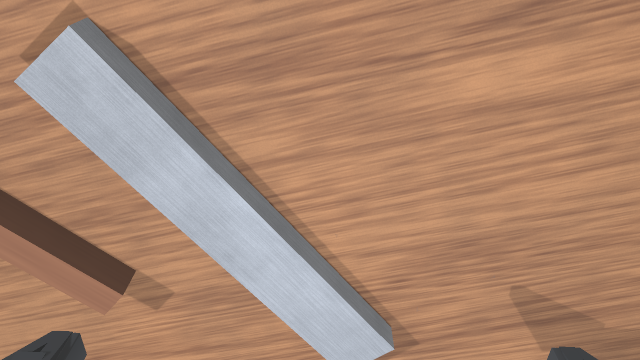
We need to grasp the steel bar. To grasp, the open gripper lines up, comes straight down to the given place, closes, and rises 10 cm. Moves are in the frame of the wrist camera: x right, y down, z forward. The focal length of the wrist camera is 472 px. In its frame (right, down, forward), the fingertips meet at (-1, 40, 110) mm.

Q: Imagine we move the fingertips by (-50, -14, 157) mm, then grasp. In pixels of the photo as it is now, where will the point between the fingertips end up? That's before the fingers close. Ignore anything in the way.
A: (229, 225)

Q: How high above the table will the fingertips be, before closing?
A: 9 mm

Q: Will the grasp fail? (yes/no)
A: yes
